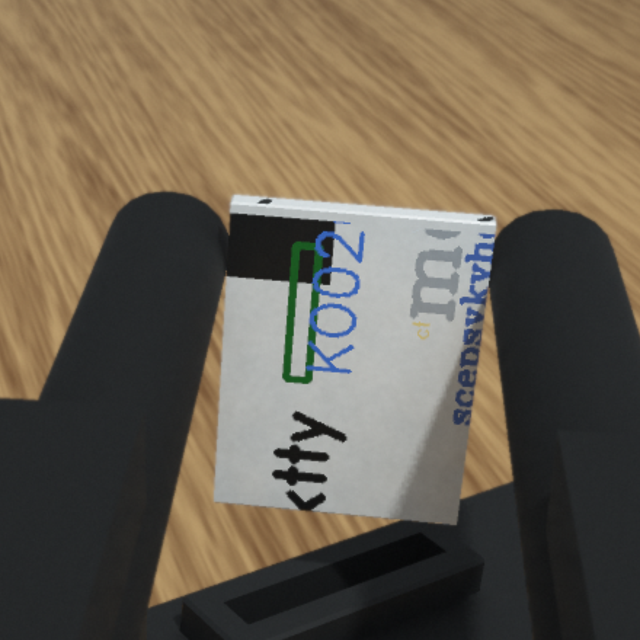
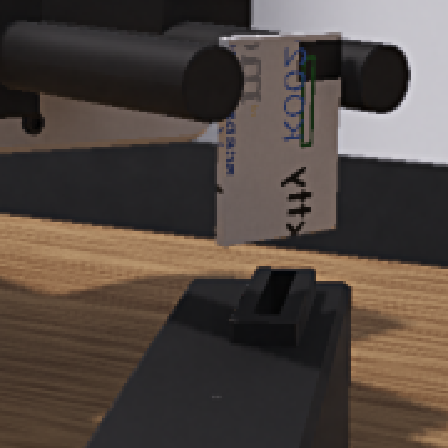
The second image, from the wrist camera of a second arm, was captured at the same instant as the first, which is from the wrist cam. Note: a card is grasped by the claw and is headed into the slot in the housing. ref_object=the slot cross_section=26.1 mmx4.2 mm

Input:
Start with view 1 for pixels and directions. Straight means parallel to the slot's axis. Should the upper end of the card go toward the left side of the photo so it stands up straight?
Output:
No

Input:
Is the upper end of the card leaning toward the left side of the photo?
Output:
Yes

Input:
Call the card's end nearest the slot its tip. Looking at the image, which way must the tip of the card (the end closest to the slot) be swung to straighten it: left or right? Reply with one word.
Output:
left

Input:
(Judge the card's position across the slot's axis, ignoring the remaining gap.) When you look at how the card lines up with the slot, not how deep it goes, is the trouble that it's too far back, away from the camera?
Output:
No

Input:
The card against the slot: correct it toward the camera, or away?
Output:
away

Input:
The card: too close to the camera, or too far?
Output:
Too close

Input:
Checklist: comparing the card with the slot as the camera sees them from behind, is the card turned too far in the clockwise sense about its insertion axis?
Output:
Yes

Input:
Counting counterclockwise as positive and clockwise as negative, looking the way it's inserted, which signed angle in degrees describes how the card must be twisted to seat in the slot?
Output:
41°

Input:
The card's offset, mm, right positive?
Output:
-1.3 mm
